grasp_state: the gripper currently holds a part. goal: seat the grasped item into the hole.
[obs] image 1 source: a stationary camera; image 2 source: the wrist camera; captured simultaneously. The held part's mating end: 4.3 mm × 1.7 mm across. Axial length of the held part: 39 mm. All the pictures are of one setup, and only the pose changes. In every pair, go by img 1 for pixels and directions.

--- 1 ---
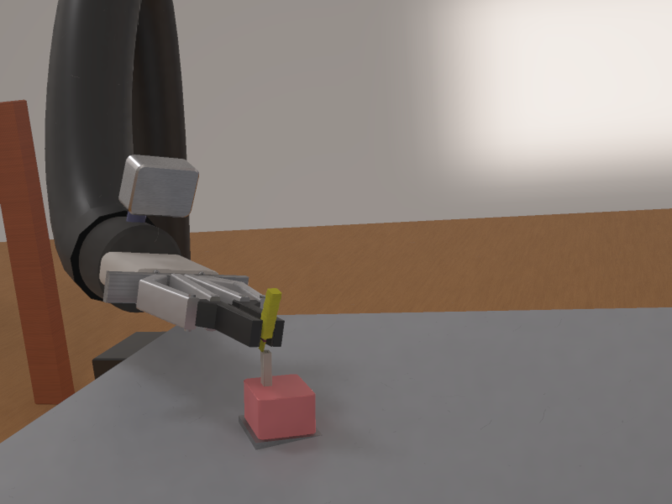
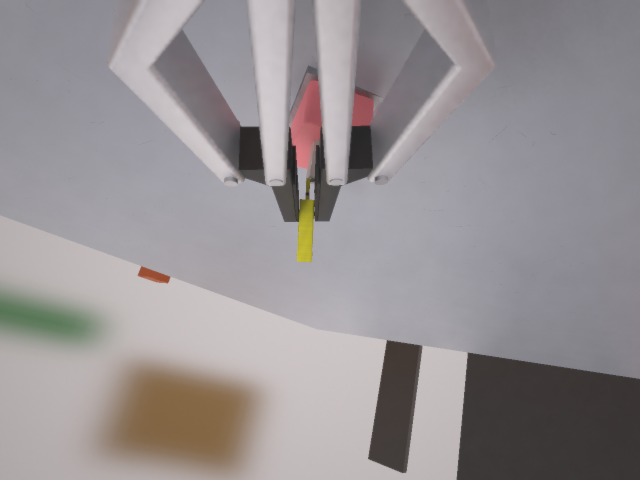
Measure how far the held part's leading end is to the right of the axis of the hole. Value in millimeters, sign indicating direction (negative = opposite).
-2.7
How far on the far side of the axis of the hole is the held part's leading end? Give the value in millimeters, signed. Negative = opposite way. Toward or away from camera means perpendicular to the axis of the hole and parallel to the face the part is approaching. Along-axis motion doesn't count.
1.0

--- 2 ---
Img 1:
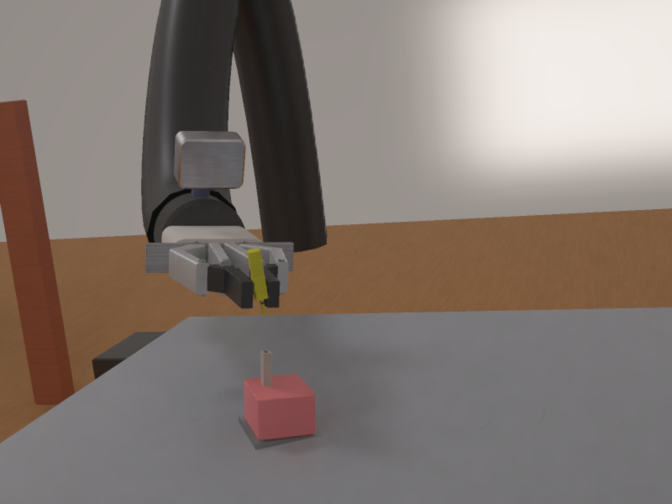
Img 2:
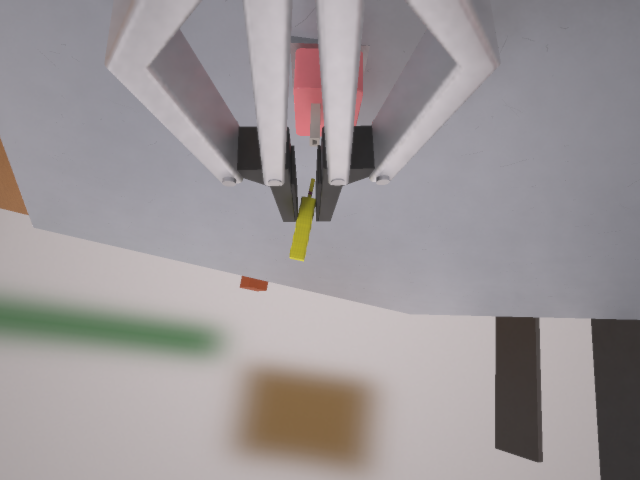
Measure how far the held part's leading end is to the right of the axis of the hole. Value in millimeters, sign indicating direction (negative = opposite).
-0.8
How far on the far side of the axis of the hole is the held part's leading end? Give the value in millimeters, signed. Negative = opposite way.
3.4

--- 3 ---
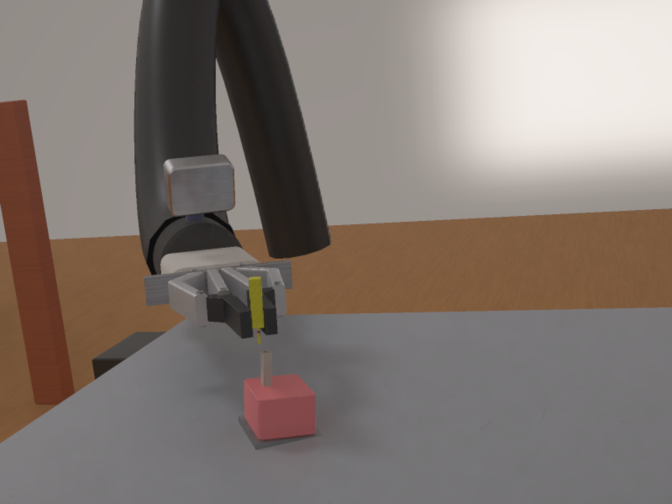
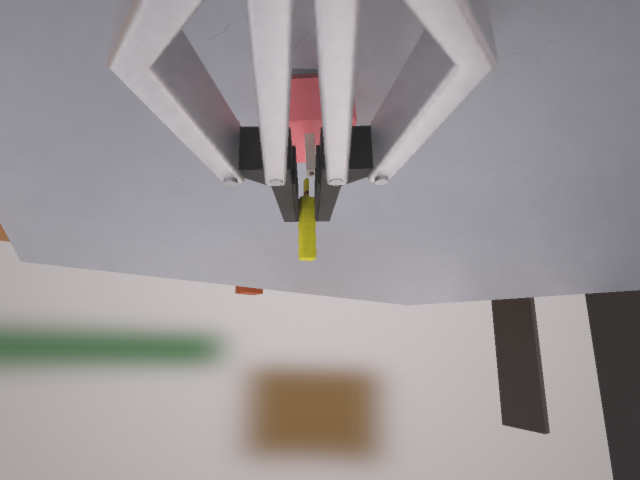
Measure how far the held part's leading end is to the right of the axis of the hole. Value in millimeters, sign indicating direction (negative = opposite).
-3.7
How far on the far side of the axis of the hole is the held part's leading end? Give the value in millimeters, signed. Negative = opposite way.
2.5

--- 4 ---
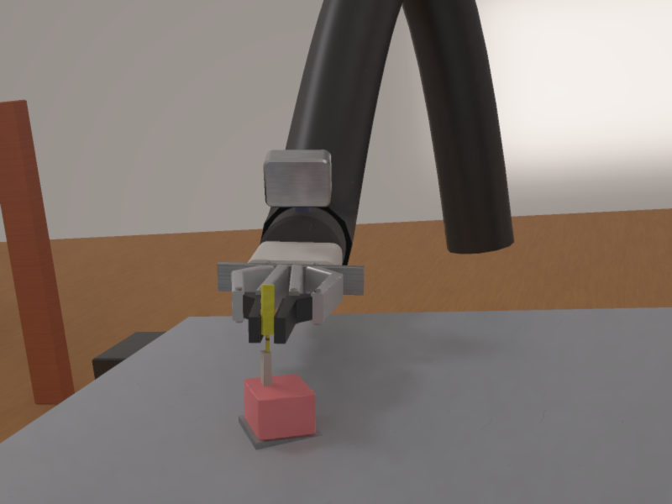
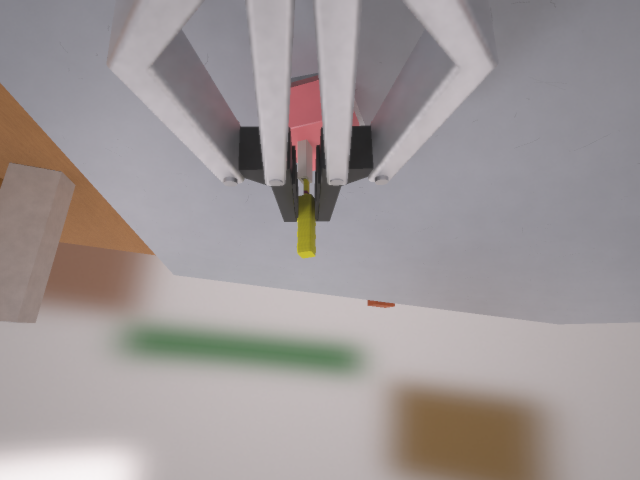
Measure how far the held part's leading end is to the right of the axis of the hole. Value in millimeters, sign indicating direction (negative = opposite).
0.9
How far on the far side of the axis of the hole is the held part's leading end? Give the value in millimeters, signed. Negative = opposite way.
-0.6

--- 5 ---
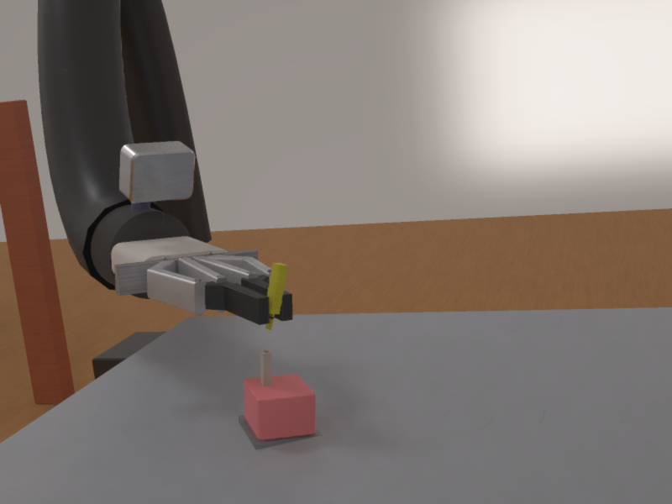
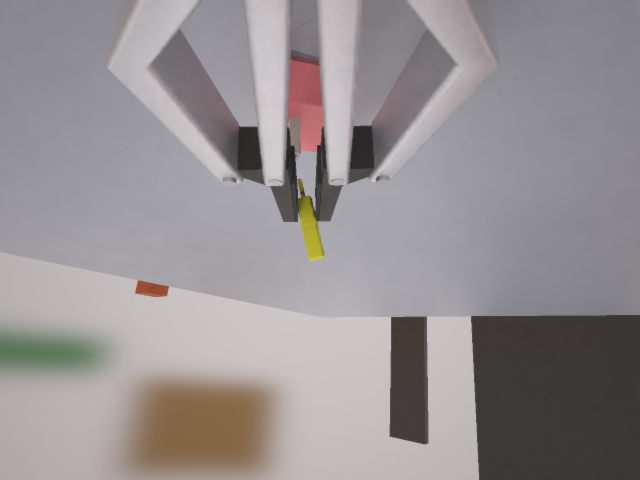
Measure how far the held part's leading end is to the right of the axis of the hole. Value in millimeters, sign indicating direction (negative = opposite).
1.9
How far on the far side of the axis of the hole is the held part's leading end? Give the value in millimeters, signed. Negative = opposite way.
1.8

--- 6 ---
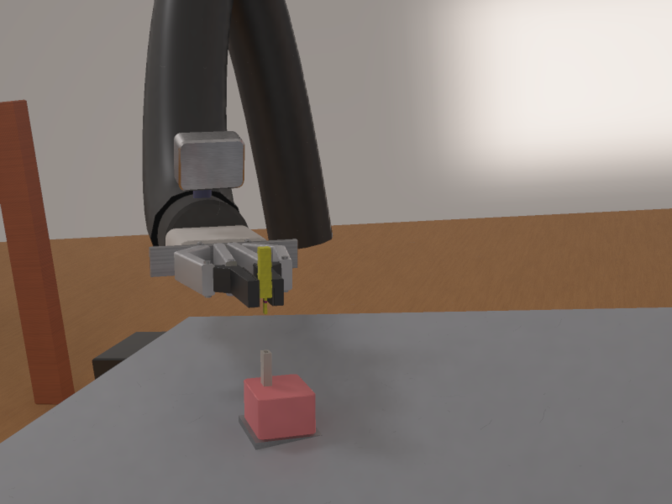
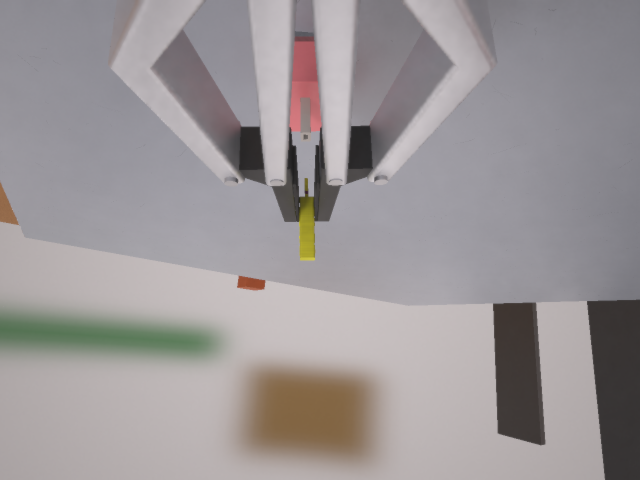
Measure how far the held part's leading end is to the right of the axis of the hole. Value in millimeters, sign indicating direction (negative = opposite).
0.0
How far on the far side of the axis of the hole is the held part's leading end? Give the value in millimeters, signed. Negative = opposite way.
0.0
